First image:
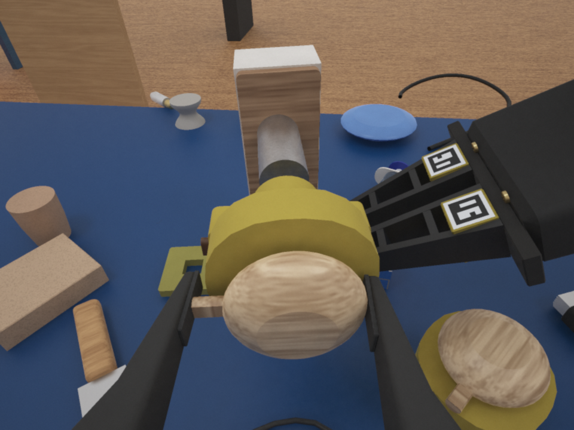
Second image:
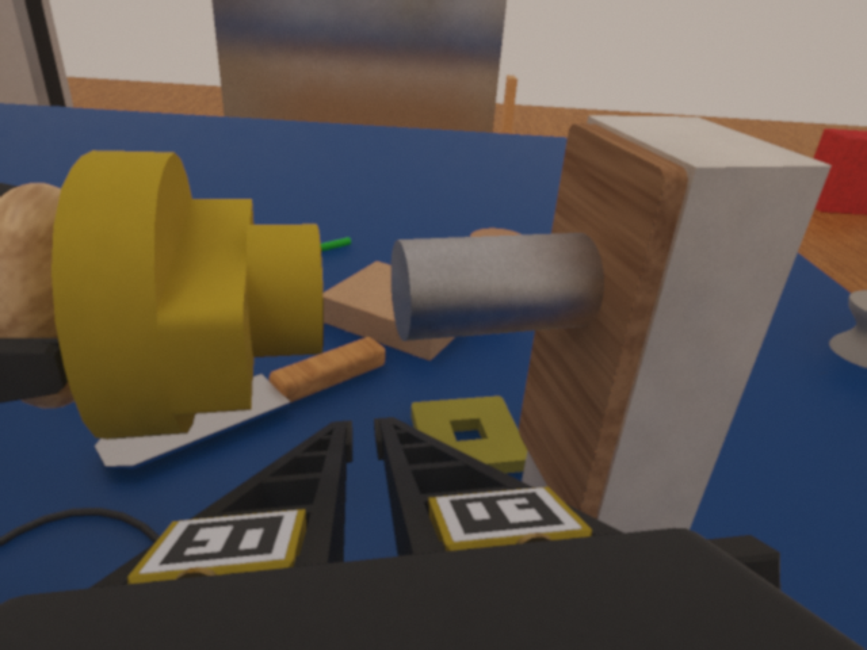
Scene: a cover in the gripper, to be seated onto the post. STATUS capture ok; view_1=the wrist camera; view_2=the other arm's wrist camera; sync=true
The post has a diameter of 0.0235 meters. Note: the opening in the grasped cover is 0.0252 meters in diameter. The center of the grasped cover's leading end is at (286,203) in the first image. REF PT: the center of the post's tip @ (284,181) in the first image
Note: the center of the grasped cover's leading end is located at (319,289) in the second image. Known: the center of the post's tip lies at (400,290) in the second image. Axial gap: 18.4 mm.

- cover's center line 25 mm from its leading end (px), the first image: (289,244)
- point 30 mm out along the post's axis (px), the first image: (290,223)
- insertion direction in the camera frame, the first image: [-0.08, -0.65, 0.76]
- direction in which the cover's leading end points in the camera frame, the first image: [-0.05, -0.63, 0.77]
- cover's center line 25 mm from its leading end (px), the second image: (201,292)
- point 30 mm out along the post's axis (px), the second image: (266,298)
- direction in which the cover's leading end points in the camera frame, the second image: [0.97, -0.04, 0.23]
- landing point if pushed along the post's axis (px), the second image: (399,285)
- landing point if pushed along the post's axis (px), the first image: (282,179)
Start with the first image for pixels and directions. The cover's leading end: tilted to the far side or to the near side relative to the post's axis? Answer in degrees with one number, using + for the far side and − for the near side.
+1
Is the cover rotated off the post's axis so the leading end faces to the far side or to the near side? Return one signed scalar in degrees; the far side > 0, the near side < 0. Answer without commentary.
+1
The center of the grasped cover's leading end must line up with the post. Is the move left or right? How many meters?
right, 0.0005 m
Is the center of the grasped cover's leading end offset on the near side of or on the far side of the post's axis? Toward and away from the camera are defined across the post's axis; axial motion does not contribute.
near side
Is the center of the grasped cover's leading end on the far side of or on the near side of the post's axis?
near side
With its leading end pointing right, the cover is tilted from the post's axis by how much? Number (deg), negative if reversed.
+1
